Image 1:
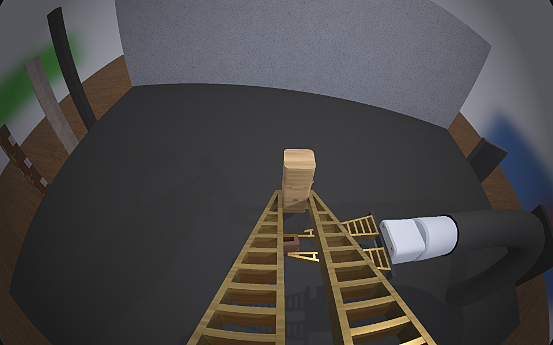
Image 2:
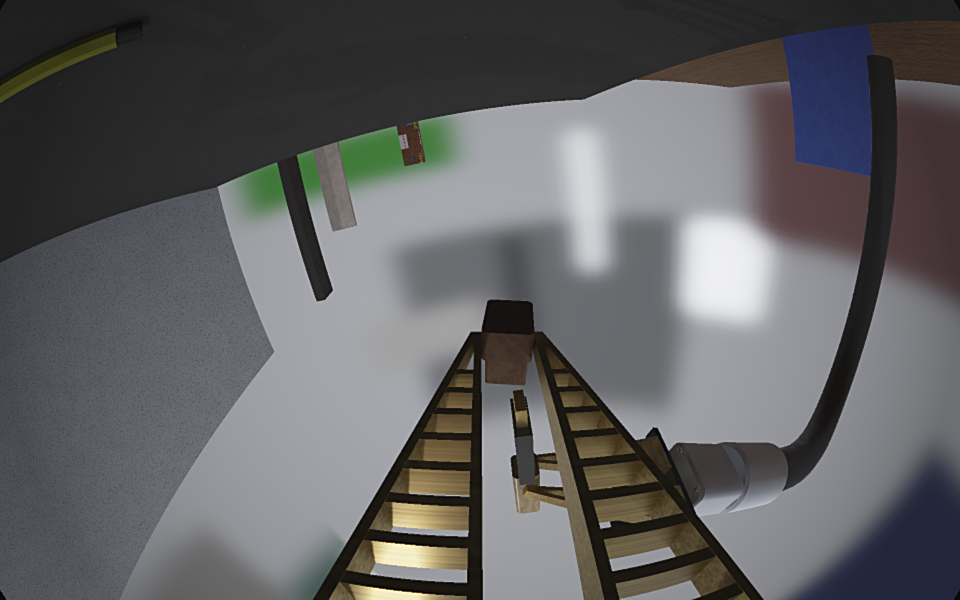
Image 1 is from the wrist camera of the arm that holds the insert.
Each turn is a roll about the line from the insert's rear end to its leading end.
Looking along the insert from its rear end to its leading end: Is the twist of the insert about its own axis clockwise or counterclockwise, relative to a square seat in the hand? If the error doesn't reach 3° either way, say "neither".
neither
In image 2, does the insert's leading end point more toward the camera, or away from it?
Toward
